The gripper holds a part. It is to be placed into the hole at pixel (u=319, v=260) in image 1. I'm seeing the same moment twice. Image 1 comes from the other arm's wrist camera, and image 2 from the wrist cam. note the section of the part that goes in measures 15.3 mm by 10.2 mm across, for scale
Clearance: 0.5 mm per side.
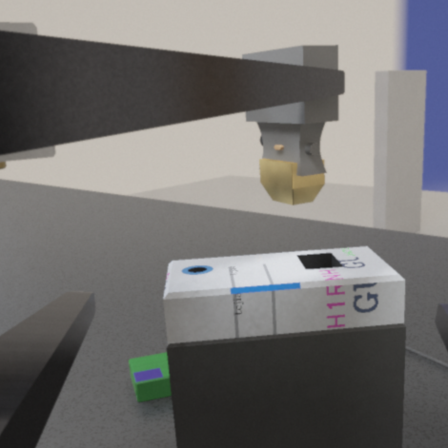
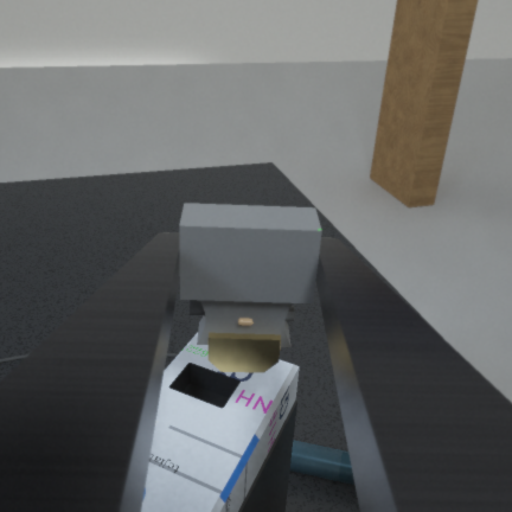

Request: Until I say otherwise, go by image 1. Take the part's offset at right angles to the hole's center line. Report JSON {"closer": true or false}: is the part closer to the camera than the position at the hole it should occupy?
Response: {"closer": true}

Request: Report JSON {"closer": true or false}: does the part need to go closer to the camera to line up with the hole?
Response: {"closer": false}

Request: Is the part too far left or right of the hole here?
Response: left

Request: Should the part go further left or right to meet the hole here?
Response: right
